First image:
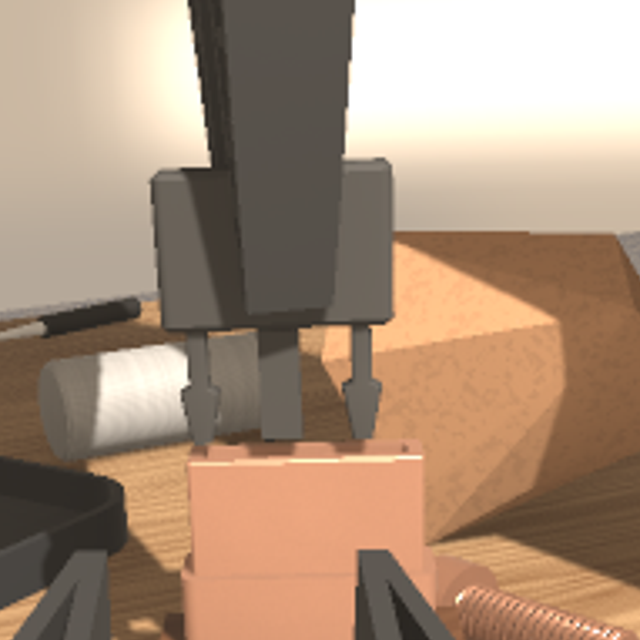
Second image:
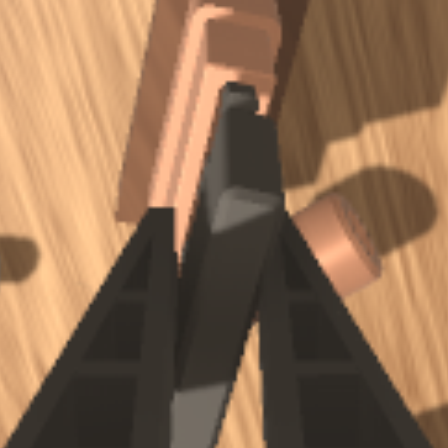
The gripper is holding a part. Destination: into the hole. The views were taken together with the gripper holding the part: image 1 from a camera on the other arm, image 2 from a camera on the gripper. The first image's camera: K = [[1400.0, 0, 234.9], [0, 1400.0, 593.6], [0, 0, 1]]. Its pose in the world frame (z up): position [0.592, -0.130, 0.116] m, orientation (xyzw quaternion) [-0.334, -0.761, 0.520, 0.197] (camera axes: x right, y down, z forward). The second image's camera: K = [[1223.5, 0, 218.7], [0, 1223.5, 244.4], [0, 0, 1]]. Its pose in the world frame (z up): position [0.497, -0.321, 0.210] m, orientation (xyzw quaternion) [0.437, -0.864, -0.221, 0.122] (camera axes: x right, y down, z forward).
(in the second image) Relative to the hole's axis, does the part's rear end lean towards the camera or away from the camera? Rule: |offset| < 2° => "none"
none
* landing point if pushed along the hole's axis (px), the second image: (216, 168)
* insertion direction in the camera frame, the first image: [0.05, 0.92, 0.38]
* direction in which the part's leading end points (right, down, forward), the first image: [0.06, 0.92, 0.40]
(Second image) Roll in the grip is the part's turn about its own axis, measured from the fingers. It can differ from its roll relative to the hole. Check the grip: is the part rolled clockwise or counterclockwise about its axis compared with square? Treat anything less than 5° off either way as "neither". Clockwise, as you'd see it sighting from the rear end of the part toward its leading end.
clockwise
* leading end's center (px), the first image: (282, 438)
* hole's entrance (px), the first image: (304, 450)
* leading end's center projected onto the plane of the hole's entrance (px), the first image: (283, 451)
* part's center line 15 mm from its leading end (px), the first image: (278, 345)
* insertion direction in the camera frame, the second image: [-0.02, -0.49, 0.87]
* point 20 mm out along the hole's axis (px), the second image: (215, 257)
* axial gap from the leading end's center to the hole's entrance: 2 mm
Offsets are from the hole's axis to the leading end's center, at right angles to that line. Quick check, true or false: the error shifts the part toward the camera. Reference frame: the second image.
True
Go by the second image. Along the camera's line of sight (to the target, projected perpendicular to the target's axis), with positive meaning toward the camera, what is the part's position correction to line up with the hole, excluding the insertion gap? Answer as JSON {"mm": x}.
{"mm": -3}
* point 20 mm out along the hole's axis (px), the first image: (301, 327)
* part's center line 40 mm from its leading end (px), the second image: (217, 325)
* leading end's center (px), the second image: (217, 175)
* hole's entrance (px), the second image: (213, 189)
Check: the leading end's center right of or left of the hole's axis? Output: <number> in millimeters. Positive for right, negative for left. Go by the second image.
1
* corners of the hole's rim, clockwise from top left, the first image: (204, 449), (405, 443), (407, 452), (202, 458)
